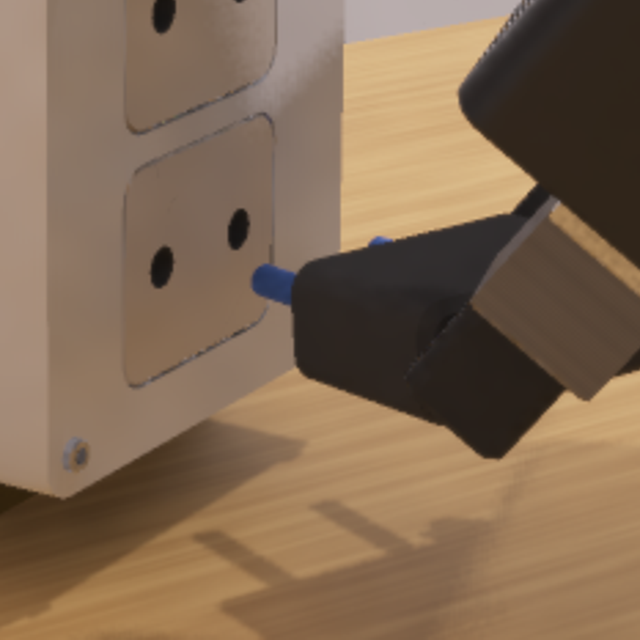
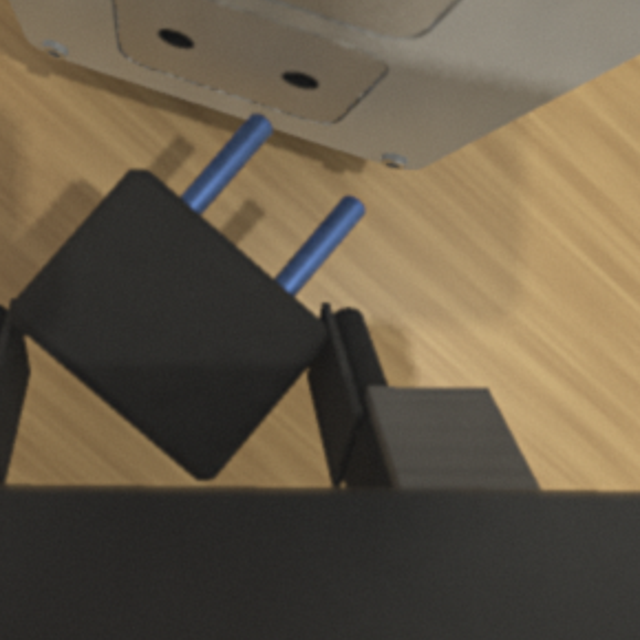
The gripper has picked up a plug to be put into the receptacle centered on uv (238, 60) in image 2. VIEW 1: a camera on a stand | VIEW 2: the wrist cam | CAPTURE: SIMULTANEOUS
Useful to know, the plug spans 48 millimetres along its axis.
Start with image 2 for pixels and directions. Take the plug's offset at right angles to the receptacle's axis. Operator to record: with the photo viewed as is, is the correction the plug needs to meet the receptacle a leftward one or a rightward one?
Leftward
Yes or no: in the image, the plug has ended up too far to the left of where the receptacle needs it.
No
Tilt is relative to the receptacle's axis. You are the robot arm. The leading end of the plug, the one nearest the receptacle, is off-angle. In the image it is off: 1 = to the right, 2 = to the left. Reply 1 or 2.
1
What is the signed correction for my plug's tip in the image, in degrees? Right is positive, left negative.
-23°
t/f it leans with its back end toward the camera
true
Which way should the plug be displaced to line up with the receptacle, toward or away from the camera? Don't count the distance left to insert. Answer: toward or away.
toward
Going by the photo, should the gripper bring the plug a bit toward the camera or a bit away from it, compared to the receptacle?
A bit toward the camera, 6 mm.
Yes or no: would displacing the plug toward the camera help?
Yes
